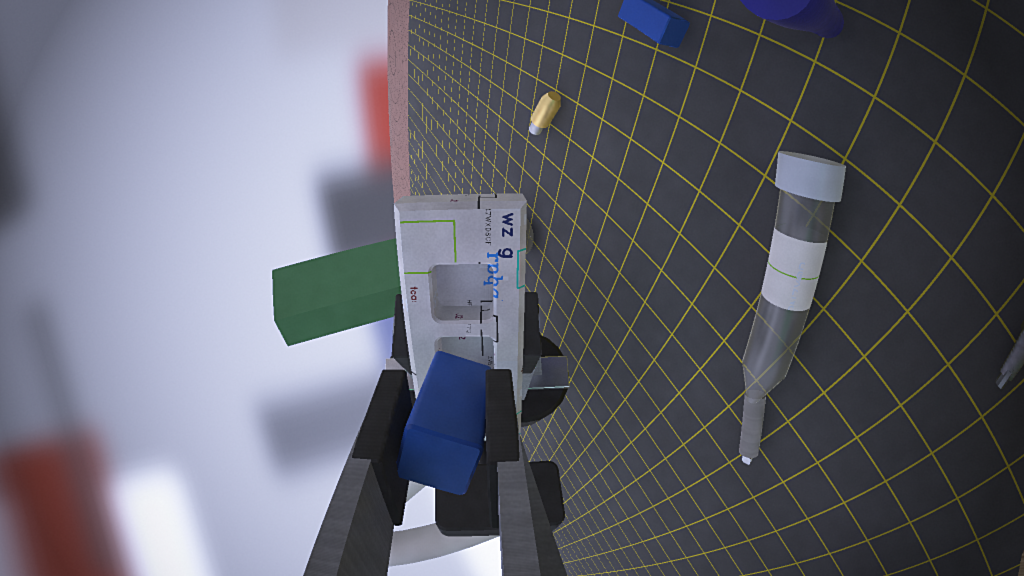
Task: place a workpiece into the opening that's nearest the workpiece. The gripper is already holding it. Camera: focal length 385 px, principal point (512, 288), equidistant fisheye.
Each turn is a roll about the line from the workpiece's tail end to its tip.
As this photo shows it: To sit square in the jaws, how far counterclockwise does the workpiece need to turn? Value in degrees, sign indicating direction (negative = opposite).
19
